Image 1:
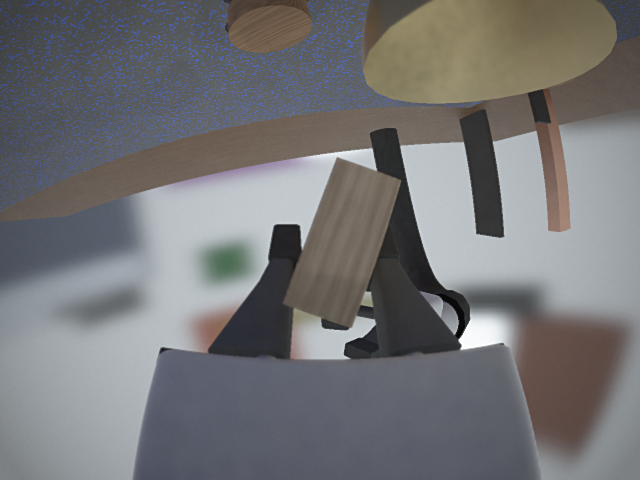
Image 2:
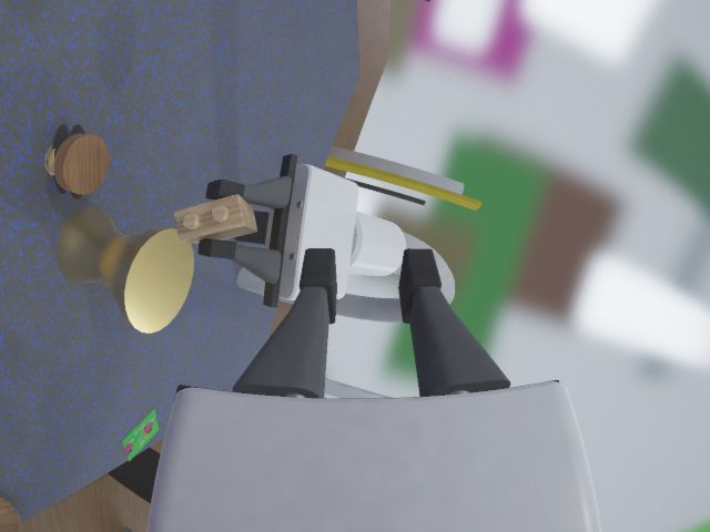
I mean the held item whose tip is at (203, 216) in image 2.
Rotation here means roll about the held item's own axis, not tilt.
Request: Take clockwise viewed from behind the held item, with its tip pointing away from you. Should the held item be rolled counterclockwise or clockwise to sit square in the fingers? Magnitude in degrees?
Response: counterclockwise, 20°
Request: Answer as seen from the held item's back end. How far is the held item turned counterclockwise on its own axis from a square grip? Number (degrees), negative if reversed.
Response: -20
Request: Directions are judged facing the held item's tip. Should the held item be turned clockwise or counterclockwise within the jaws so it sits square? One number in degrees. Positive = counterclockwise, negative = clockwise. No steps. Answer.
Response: -20
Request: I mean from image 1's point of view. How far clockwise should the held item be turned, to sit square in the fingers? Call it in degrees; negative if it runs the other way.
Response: -20
